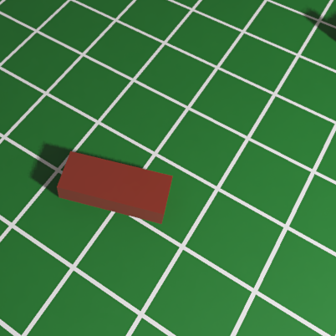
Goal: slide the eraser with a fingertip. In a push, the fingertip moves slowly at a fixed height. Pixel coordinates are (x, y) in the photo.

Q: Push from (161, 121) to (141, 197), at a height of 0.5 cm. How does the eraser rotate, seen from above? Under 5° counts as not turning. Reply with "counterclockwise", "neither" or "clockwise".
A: clockwise
